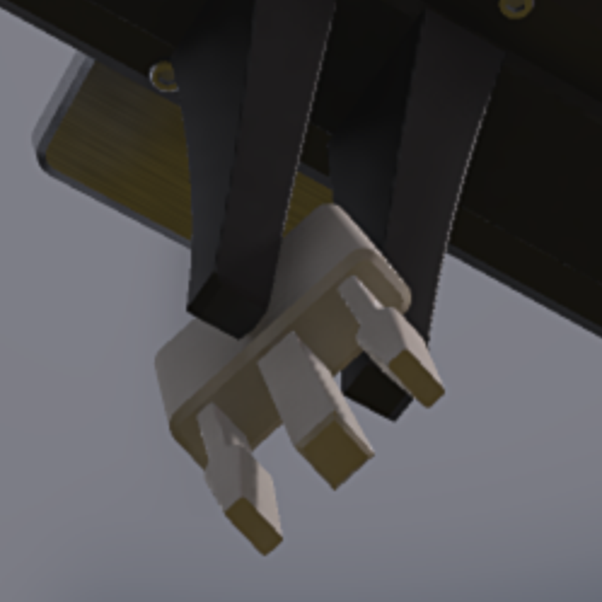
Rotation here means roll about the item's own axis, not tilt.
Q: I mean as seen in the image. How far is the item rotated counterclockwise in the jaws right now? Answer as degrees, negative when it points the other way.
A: -19
